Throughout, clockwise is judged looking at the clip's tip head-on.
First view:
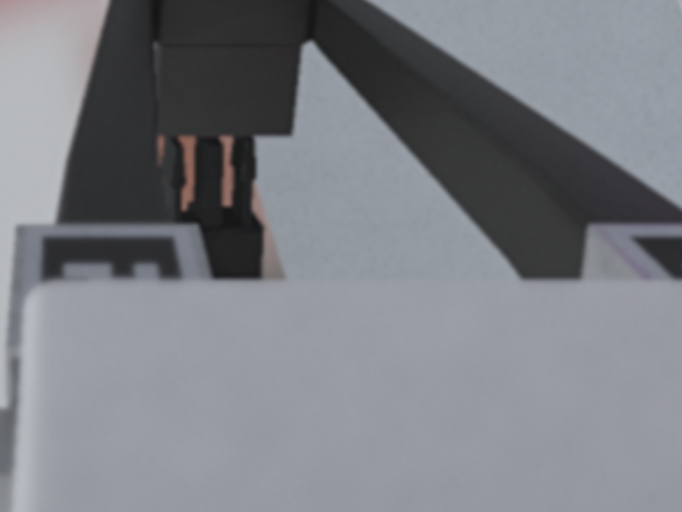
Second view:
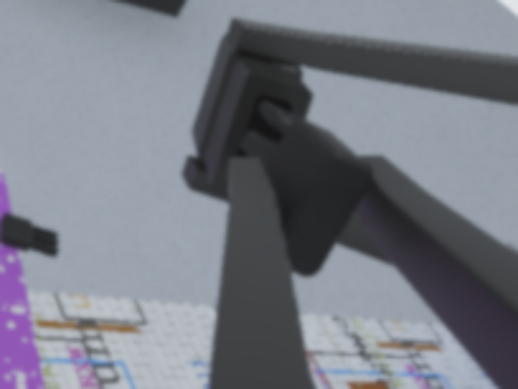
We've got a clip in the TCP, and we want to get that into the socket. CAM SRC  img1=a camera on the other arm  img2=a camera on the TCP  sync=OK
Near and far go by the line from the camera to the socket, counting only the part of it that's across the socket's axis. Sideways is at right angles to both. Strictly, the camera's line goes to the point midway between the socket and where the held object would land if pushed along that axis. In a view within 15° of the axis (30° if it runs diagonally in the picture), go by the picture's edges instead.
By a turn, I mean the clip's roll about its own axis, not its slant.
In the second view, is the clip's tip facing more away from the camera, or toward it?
away
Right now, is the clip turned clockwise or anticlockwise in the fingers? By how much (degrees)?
29° anticlockwise
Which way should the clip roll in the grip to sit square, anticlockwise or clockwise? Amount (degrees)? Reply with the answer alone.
29° clockwise
